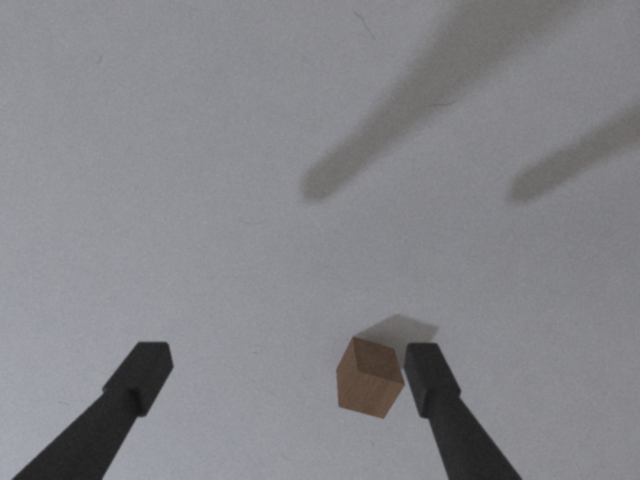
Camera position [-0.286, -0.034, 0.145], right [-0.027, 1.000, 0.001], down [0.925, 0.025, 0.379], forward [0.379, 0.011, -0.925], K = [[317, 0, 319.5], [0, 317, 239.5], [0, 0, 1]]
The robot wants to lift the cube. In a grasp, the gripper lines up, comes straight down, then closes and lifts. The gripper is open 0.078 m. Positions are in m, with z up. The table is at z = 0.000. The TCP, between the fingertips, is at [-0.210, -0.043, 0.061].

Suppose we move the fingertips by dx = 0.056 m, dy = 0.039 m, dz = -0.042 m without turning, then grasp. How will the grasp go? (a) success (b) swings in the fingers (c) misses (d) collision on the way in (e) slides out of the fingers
a

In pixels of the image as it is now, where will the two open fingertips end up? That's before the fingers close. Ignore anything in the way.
[296, 383] and [444, 384]

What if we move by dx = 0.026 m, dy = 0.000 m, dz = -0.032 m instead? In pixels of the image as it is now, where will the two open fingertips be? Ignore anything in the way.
[210, 350] and [380, 351]
